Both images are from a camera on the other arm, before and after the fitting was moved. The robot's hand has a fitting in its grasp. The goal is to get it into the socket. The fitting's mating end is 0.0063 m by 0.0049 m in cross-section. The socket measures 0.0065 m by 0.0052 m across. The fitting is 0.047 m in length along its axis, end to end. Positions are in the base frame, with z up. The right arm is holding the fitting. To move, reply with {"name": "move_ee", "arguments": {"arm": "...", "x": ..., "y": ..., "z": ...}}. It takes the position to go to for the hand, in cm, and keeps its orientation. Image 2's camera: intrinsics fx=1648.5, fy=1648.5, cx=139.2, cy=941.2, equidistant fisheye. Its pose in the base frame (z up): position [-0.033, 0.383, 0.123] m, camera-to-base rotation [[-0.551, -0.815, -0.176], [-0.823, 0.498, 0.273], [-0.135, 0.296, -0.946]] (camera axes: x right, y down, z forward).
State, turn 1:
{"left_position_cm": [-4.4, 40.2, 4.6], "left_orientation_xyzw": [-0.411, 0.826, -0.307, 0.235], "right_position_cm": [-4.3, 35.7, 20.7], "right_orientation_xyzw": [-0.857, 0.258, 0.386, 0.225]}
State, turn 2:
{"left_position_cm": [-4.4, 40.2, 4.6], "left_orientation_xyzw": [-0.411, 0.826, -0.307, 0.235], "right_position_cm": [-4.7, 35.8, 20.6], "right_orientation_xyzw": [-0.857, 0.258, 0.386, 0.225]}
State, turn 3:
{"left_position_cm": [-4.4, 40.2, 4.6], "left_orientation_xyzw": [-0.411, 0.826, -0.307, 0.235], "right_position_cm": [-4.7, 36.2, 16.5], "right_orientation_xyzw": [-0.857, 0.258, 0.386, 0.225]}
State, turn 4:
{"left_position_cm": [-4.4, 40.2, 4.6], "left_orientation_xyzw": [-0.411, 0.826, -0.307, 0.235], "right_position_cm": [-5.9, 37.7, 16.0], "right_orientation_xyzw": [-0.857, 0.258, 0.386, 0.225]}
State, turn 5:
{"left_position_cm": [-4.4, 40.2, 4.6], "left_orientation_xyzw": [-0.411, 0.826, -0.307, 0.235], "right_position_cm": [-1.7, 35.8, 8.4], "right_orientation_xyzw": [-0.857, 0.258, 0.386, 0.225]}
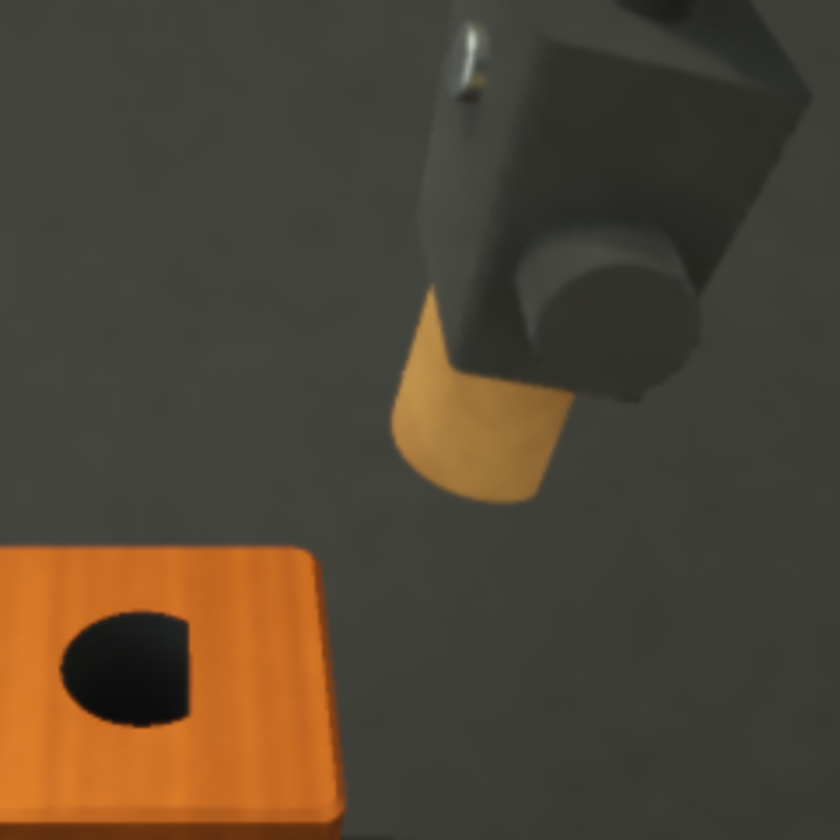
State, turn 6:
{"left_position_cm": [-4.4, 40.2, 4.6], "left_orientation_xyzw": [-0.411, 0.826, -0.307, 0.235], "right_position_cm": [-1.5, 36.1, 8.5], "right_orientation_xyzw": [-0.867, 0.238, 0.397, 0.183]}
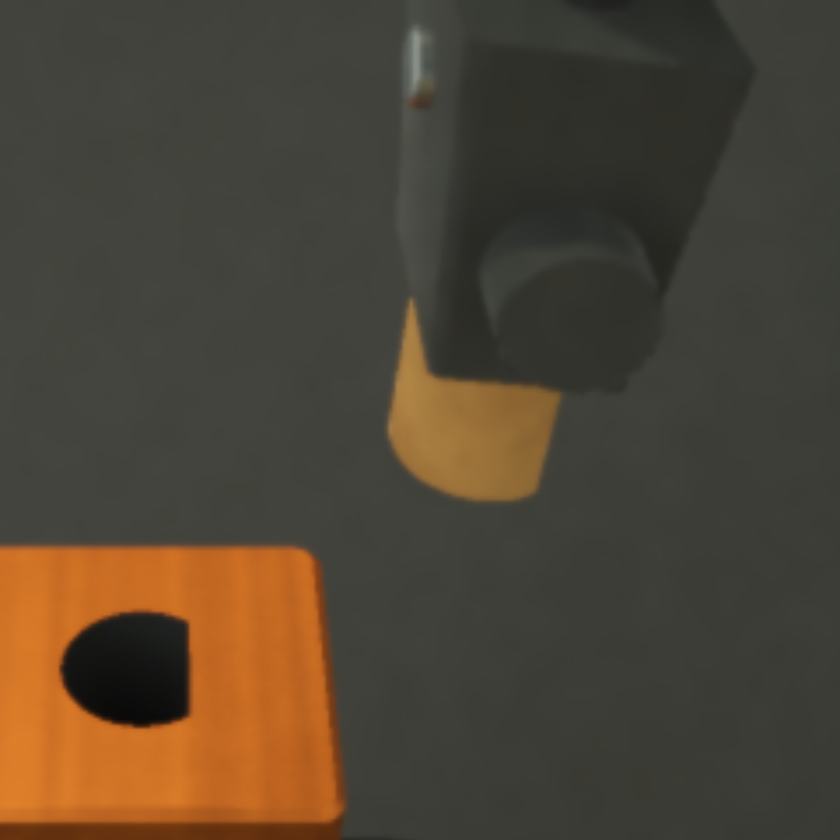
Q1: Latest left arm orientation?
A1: [-0.411, 0.826, -0.307, 0.235]

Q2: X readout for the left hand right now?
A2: -4.4

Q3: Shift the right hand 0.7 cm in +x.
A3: {"name": "move_ee", "arguments": {"arm": "right", "x": -0.8, "y": 36.1, "z": 8.5}}

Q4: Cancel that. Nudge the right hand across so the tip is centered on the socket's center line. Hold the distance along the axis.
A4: {"name": "move_ee", "arguments": {"arm": "right", "x": -0.9, "y": 37.1, "z": 8.7}}
